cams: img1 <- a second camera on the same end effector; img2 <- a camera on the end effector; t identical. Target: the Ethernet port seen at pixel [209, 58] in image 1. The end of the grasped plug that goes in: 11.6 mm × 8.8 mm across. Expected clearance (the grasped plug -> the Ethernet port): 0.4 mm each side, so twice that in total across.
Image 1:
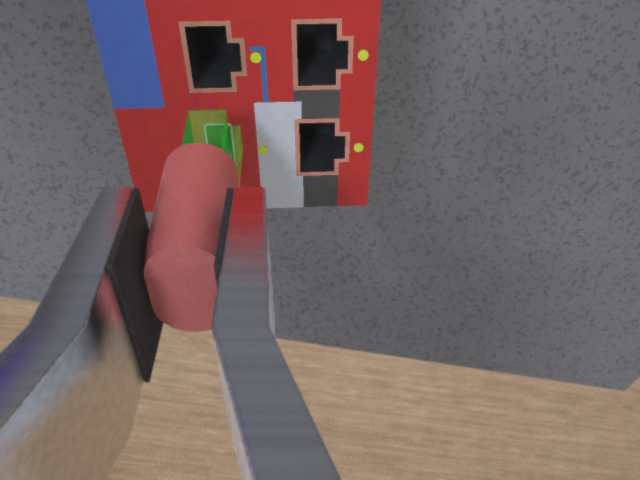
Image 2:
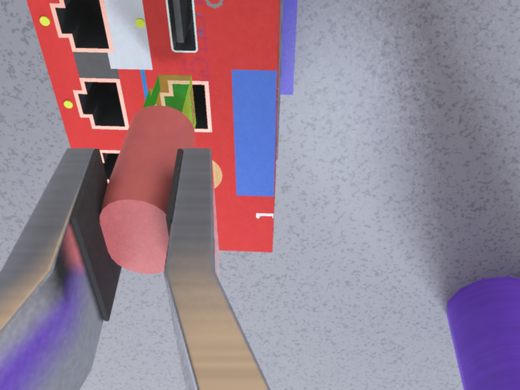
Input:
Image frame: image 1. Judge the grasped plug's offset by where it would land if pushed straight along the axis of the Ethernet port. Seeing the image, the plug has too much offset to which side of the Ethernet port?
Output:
The right
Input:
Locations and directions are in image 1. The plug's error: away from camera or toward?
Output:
Away from the camera.
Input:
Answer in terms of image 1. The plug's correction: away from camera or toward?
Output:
Toward the camera.
